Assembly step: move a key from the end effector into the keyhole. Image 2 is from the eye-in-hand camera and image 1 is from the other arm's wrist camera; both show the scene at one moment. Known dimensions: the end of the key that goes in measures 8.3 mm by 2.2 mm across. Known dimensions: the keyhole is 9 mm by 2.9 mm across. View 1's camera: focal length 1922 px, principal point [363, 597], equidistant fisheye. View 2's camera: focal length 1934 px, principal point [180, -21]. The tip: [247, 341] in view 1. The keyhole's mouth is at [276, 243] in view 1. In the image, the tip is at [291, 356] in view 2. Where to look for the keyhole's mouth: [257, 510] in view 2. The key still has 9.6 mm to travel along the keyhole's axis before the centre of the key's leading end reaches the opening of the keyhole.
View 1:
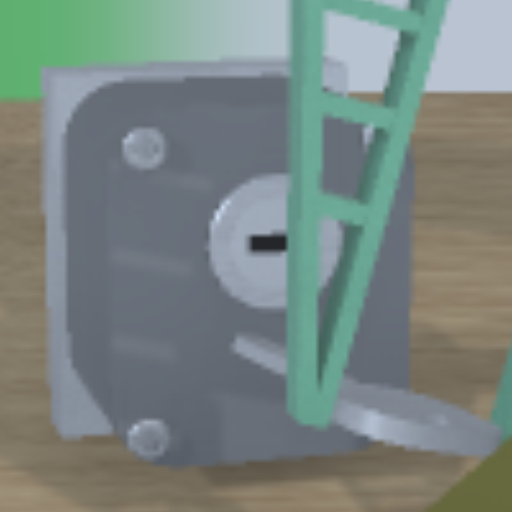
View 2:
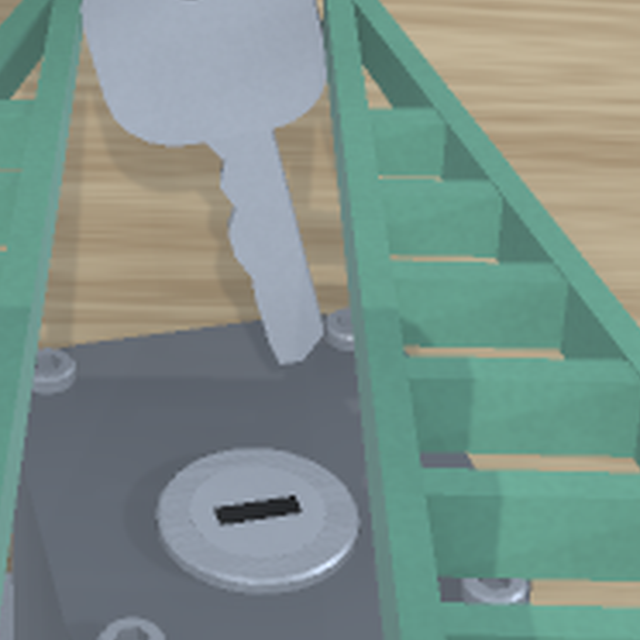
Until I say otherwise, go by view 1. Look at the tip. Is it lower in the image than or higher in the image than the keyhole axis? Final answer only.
lower
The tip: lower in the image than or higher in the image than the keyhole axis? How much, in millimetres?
lower, 12 mm
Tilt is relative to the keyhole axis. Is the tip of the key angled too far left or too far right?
Too far left
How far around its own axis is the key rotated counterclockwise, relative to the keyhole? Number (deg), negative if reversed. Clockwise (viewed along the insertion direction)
-15
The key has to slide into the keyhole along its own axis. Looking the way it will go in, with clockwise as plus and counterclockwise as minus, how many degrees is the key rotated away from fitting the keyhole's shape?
+15°
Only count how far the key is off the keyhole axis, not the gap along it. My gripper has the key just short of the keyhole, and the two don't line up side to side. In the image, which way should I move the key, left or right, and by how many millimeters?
Right, 7 mm
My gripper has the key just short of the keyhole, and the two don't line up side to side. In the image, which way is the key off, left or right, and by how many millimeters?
Left, 7 mm
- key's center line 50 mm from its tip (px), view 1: [441, 435]
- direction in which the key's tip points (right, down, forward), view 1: [-0.54, -0.34, 0.77]
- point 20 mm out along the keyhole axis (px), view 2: [264, 353]
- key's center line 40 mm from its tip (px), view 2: [208, 45]
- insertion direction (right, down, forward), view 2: [-0.01, 0.91, 0.42]
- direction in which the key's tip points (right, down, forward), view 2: [0.23, 0.86, 0.45]
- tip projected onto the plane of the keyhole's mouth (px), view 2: [288, 427]
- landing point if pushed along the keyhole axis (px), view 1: [231, 326]
